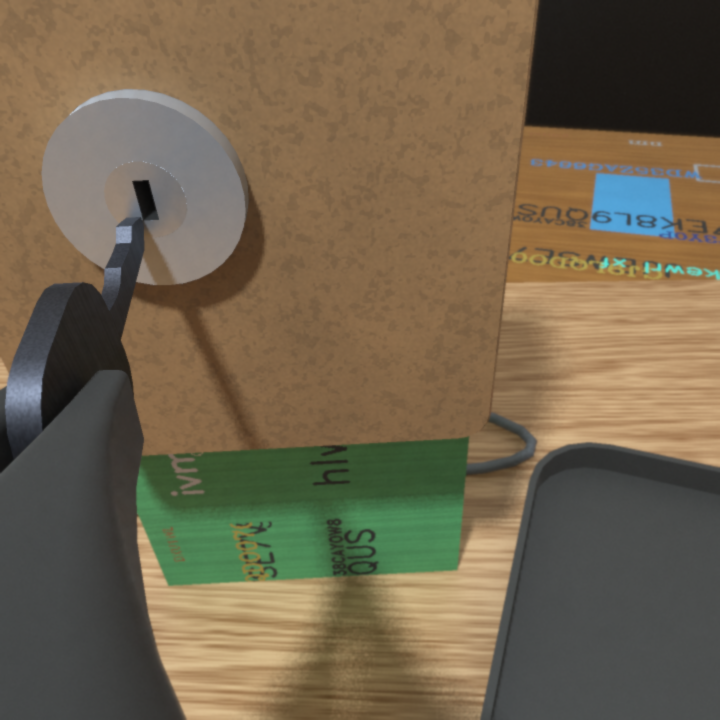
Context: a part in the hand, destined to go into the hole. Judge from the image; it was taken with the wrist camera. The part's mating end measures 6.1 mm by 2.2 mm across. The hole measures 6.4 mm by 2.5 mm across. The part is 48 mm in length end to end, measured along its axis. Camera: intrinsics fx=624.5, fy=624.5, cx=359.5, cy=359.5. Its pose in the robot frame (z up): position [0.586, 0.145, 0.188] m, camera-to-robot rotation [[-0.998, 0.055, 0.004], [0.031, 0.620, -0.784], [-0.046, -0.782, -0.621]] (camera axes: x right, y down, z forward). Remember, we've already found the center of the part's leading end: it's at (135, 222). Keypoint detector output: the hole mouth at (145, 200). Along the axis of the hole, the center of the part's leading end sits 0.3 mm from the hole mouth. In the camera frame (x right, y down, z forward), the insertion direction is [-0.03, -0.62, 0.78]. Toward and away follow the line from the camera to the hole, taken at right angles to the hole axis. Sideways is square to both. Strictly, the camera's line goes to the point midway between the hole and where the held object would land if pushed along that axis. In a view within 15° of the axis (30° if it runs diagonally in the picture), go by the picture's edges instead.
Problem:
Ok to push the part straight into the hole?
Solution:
Not yet. Tilt the part's back end 7.2° left and 5.3° toward the camera, pivoting on its leading end. Shift the part 4.1 mm toward the camera. Then slide it straight in.
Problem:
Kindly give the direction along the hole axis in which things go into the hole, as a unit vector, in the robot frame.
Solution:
[0.00, -1.00, 0.00]
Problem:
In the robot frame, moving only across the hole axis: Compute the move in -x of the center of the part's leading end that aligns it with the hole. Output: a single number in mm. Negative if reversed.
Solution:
2.4
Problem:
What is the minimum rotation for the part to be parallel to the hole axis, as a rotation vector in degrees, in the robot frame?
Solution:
[9, 0, -2]
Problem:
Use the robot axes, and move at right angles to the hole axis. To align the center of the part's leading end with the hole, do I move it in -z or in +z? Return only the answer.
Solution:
+z
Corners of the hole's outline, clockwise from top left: (131, 180), (148, 179), (159, 219), (143, 220)
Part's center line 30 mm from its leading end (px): (93, 366)
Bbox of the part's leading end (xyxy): [126, 216, 143, 227]
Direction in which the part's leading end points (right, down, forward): [-0.08, -0.73, 0.68]
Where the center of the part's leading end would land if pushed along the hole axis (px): (135, 221)
